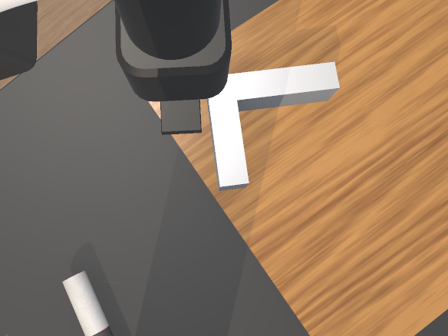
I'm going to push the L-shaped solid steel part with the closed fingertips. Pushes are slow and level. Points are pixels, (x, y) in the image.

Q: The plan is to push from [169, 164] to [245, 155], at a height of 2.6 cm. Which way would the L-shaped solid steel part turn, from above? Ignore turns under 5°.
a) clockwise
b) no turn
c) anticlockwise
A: c
